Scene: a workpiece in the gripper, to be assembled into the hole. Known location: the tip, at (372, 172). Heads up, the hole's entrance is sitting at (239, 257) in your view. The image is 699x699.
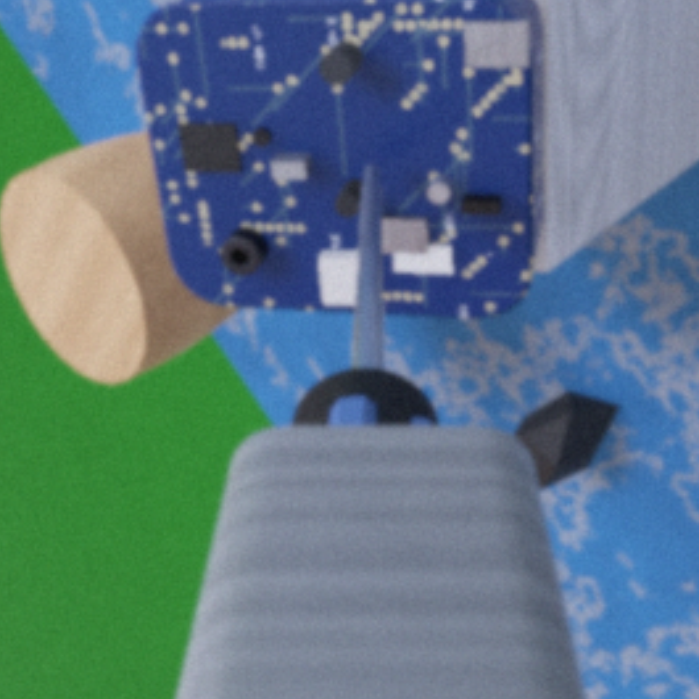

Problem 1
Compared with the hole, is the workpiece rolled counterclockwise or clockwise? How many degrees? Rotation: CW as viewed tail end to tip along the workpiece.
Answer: Unclear from this view: probably between 30 degrees clockwise and 6 degrees counterclockwise. I'd look again from closer, or from another side.

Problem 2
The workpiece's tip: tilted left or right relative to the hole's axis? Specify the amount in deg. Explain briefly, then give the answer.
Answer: Tip at (372, 172)
50 mm back along its center line: (369, 293)
If it were straight, that would be at (290, 310)
The difference has a component of 77.7 px right
At about 7.38 px/mm, that's 77.7 / 7.38 = 10.5 mm
Its tail end leans asin(10.5 / 50) = 12° that way, so its tip points left
=> Left, 12 degrees

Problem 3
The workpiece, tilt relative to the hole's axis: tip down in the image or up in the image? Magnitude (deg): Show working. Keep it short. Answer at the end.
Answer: Tip at (372, 172)
50 mm back along its center line: (369, 293)
If it were straight, that would be at (290, 310)
The difference has a component of 20.8 px up in the image
At about 6.64 px/mm, that's 20.8 / 6.64 = 3.1 mm
Its tail end leans asin(3.1 / 50) = 4° that way, so its tip points down in the image
=> Down, 4 degrees

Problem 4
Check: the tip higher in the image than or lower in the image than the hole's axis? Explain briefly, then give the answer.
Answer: Tip at (372, 172), hole at (239, 257)
Gap along the axis ≈ 0.5 mm
Pushed straight in, it lands at (373, 171)
Its miss has a component of 98.6 px up in the image
Scale that way ≈ 5.03 px/mm
Offset = 98.6 / 5.03 = 19.6 mm
=> Higher

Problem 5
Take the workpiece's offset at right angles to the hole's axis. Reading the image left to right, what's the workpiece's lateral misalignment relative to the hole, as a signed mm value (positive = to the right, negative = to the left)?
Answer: +25.8 mm

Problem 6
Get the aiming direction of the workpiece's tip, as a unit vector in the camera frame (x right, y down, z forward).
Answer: [0.00, -0.39, 0.92]
